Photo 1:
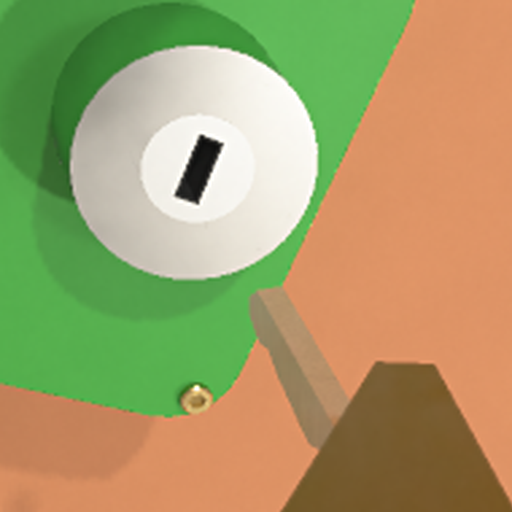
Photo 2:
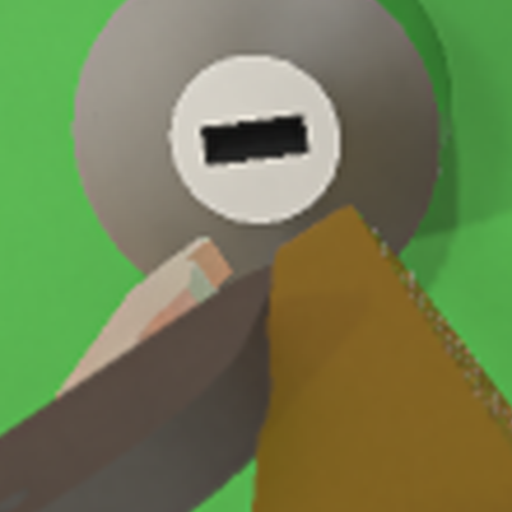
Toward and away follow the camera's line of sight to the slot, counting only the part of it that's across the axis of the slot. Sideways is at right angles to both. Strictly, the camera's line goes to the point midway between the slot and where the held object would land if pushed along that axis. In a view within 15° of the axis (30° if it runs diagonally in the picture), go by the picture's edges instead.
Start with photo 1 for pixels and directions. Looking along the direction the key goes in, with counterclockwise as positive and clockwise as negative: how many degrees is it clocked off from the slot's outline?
26°
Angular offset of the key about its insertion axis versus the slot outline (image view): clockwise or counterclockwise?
counterclockwise
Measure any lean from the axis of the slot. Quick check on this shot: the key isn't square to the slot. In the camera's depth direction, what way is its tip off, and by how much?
Toward the camera, 4°
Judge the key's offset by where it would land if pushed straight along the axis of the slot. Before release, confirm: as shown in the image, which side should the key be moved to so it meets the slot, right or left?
Right
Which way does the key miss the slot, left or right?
left
